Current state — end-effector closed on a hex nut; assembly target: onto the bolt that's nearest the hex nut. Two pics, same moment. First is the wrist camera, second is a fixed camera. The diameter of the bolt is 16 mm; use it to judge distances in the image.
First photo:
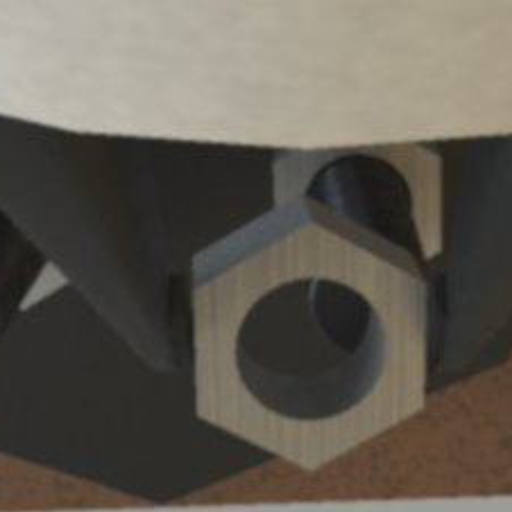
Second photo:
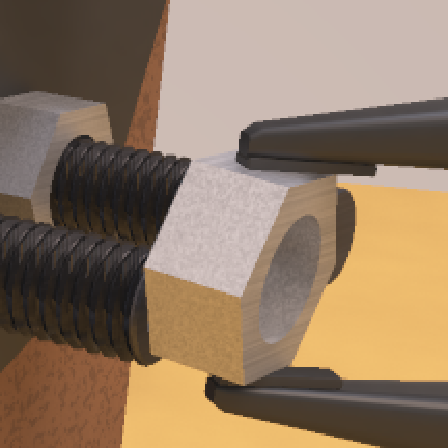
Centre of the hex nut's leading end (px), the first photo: [301, 312]
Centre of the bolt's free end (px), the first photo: [371, 300]
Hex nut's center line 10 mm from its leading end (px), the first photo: [308, 339]
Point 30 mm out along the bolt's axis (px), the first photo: [385, 392]
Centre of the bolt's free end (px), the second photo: [163, 309]
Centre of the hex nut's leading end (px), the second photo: [195, 250]
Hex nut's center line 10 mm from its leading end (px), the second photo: [264, 271]
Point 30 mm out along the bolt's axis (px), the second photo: [377, 358]
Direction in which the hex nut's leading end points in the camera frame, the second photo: [-0.82, -0.33, 0.48]
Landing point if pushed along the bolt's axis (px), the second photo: [170, 245]
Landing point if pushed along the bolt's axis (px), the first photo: [301, 302]

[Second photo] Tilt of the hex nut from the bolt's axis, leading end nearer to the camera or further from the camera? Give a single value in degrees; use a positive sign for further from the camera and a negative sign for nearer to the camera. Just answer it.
-1

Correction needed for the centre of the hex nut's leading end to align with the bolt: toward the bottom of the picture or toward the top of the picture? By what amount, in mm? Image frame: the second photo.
8.4 mm down

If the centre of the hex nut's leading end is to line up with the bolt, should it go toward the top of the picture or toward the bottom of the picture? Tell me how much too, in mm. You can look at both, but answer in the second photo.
8.4 mm down

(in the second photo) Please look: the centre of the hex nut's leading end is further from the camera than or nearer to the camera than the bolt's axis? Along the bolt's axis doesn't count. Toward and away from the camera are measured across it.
Nearer

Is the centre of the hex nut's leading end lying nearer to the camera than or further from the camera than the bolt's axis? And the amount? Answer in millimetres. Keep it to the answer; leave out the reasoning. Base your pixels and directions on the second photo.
2.3 mm nearer

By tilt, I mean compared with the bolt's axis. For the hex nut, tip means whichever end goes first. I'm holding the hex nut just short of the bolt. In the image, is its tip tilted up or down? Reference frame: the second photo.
Up

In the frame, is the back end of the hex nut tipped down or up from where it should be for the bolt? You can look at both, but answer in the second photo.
down
